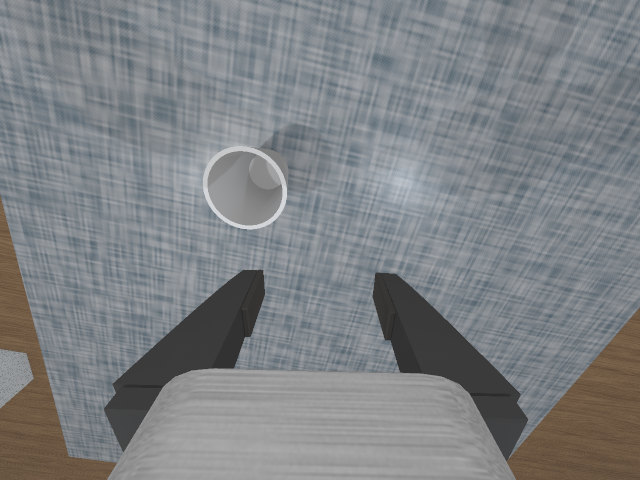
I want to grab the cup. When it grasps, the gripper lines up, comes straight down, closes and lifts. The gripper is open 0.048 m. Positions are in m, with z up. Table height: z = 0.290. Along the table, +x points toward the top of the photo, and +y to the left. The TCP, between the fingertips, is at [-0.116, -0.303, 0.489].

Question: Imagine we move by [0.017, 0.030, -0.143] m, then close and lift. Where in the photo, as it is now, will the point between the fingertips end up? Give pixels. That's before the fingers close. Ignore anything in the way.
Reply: [287, 180]

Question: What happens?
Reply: It's held firmly, and lifts cleanly.
